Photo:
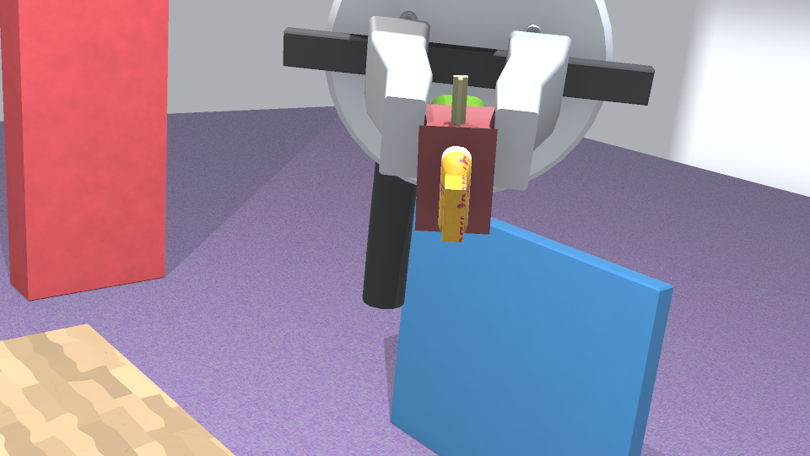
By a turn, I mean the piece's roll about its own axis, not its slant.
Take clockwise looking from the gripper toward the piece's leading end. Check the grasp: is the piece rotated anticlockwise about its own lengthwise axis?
no
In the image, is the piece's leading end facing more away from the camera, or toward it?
toward
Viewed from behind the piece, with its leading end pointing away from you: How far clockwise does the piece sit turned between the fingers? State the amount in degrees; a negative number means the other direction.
3
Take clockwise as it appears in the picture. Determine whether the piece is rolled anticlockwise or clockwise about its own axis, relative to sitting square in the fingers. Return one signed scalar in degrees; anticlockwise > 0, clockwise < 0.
3
